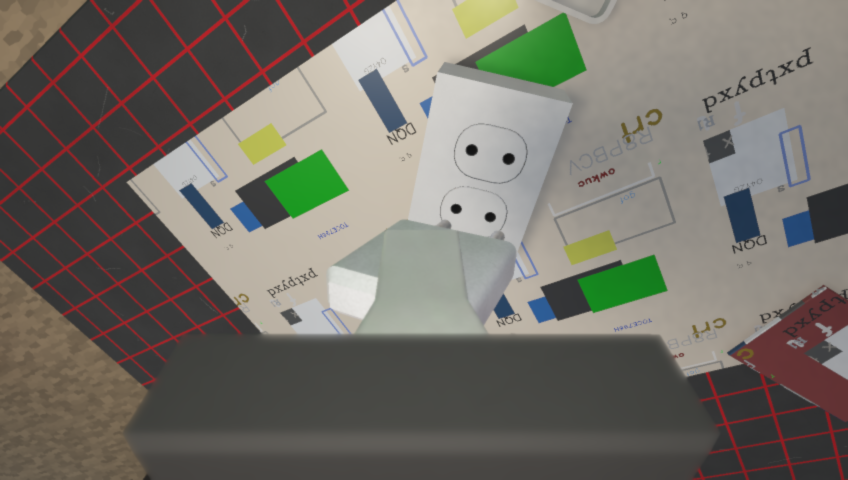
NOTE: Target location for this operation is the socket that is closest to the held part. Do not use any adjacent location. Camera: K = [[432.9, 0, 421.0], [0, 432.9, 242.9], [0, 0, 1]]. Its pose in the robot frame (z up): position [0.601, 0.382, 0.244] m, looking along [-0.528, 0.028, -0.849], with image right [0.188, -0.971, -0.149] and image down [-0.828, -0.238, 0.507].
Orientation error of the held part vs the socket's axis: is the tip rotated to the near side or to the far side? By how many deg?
7° to the far side
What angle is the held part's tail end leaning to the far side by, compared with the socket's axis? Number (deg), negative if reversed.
-7
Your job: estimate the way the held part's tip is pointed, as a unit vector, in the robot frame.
[-0.06, -0.31, -0.95]
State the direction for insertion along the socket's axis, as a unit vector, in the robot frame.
[0.00, 0.00, -1.00]
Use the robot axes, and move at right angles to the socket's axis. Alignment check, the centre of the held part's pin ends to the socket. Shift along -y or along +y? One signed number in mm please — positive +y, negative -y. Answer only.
-5.3
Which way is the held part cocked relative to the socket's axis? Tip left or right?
Right
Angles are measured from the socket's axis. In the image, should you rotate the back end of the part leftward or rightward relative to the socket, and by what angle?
Rightward, 17°
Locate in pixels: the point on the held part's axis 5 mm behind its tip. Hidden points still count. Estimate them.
(466, 235)
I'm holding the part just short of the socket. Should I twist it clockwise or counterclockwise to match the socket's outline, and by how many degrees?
Clockwise, 11 degrees.
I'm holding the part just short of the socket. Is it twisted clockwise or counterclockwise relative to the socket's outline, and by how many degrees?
Counterclockwise, 11 degrees.
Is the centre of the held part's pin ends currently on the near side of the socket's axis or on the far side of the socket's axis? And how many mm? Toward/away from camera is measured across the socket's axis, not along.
1.1 mm to the near side
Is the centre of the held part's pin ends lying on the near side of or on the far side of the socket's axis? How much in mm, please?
1.1 mm to the near side
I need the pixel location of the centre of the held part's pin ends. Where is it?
(471, 230)
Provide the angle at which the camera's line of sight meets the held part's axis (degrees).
28
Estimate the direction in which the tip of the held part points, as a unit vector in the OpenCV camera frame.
[0.43, -0.36, 0.83]
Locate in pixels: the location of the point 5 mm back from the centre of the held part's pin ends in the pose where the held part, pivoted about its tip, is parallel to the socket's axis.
(471, 237)
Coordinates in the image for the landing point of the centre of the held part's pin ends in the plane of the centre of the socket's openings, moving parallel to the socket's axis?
(479, 151)
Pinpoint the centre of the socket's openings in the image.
(490, 154)
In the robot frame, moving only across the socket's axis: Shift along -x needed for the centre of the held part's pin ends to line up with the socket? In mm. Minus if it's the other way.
0.1
